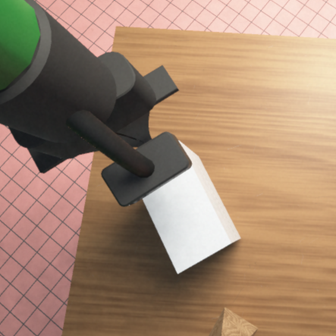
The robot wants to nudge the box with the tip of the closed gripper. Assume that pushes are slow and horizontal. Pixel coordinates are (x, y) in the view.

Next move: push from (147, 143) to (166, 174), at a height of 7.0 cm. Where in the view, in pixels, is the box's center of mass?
(189, 206)

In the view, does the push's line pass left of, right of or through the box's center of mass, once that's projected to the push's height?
Through it

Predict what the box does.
It slides along with almost no turn.
